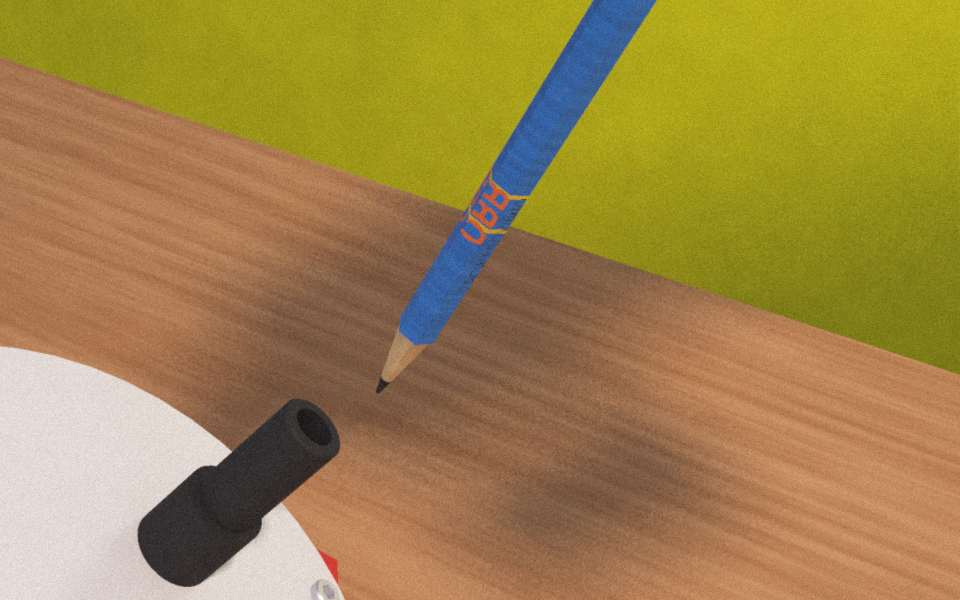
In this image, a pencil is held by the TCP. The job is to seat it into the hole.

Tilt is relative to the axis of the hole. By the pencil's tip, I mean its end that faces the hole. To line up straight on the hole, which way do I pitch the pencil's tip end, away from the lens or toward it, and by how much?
Toward the lens, 19°

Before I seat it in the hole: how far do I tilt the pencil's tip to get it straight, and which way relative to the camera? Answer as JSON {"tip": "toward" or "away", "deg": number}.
{"tip": "toward", "deg": 19}

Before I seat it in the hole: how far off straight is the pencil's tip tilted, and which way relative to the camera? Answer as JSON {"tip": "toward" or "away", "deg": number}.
{"tip": "away", "deg": 19}

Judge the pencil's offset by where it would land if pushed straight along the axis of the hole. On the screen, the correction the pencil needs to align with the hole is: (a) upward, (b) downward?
(a) upward

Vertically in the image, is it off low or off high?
Low

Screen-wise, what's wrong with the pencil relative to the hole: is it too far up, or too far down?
It's too far down on the screen.

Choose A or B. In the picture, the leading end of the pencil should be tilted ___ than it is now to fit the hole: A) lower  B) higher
B
